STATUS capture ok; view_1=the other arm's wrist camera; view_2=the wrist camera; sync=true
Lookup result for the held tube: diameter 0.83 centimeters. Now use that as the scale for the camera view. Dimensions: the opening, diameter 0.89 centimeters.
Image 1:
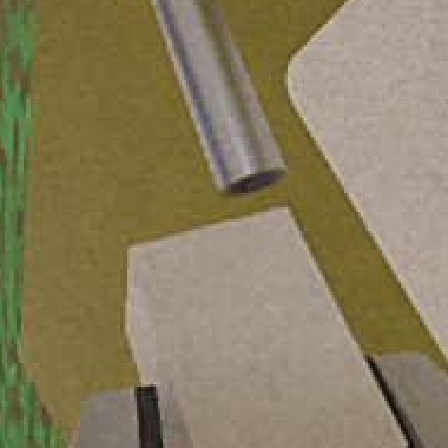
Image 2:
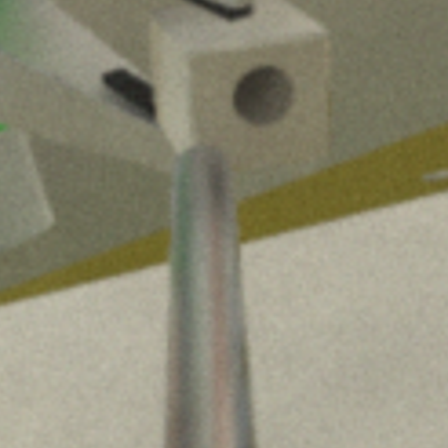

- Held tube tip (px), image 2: (202, 171)
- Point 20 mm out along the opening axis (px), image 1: (139, 142)
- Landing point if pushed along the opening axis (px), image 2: (196, 163)
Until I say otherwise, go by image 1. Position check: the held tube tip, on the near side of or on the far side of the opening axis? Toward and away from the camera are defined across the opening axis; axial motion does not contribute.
Near side
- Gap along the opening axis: 3.6 mm
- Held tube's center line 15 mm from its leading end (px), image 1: (211, 73)
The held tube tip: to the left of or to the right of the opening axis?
Right
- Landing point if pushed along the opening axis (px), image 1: (265, 209)
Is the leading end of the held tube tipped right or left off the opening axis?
Left
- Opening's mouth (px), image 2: (263, 96)
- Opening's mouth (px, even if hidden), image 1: (188, 272)
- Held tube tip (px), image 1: (253, 183)
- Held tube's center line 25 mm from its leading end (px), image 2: (204, 252)
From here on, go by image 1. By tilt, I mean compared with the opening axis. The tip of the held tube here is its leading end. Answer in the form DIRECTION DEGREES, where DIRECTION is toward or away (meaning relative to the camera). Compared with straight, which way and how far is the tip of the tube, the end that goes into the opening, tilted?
away 12
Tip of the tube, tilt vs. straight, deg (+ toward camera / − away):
-12°
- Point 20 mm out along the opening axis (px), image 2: (310, 143)
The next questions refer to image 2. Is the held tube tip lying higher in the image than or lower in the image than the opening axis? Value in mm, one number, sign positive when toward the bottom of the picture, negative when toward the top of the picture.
9.8
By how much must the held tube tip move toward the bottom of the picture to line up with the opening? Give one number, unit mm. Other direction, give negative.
-9.8
